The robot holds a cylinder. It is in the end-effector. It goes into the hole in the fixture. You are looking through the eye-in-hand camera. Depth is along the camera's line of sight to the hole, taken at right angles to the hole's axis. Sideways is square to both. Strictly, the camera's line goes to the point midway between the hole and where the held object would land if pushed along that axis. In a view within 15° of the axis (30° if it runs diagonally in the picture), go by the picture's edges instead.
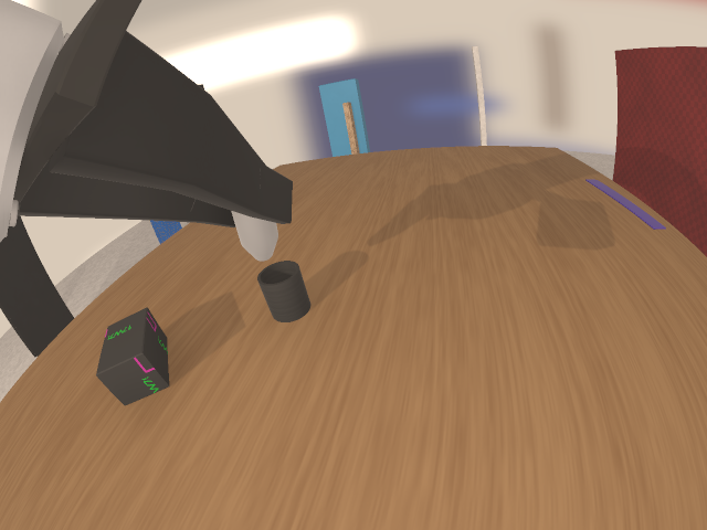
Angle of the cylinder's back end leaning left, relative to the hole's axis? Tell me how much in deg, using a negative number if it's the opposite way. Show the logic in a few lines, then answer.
Lower end at (263, 254)
20 mm back along its center line: (256, 225)
If it were straight, that would be at (252, 220)
The difference has a component of 2.7 px right
At about 2.0 px/mm, that's 2.7 / 2.0 = 1.4 mm
Its back end leans asin(1.4 / 20) = 4° that way, so its lower end points left
Final answer: -4

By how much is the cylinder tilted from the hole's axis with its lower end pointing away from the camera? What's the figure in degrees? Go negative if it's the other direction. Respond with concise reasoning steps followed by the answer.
If it were straight, the cylinder would be seen about 66° from end-on
It's seen about 46° from end-on
Its back end leans 66 - 46 = 20° closer to the camera, so its lower end points farther from the camera
Final answer: 20

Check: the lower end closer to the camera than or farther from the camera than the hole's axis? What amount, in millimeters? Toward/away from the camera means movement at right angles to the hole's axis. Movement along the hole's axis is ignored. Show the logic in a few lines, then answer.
Lower end at (263, 254), hole at (278, 272)
Gap along the axis ≈ 14.3 mm
Pushed straight in, it lands at (271, 276)
Its miss has a component of 1.3 px closer to the camera
Scale that way ≈ 0.87 px/mm
Offset = 1.3 / 0.87 = 1.5 mm
Final answer: 1.5 mm closer
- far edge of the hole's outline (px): (274, 264)
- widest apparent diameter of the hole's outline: 38 px
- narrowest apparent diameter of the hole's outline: 19 px
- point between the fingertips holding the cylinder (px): (260, 205)
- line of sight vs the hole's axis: 61°
